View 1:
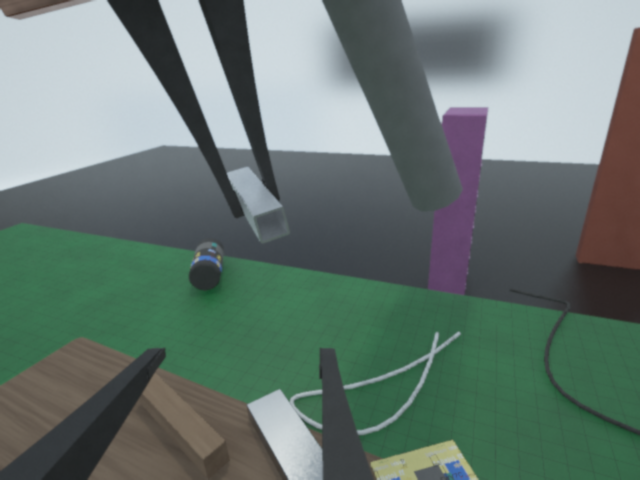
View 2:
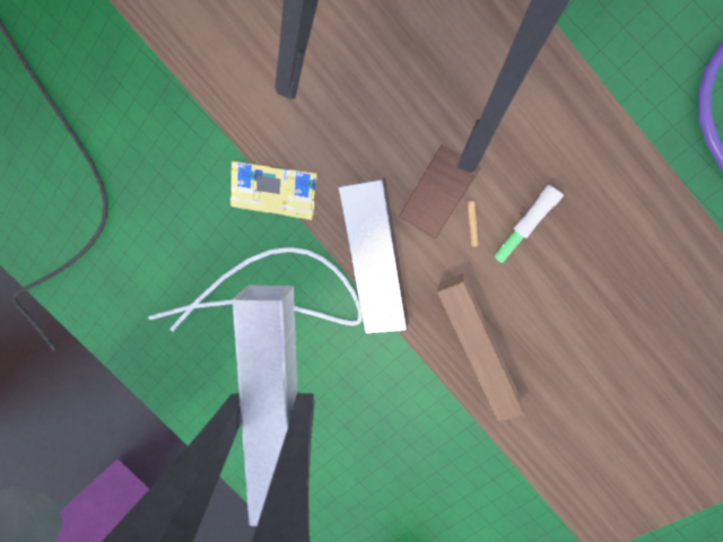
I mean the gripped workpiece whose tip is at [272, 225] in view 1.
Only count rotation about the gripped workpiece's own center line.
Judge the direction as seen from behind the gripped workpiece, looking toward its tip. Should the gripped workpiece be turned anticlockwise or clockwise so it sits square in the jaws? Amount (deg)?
Clockwise, 4 degrees
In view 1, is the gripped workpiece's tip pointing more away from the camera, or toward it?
Toward
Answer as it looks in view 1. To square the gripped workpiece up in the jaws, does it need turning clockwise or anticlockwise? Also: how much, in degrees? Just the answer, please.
Anticlockwise, 4 degrees
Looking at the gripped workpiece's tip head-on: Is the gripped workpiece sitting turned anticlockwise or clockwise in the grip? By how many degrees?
Clockwise, 4 degrees
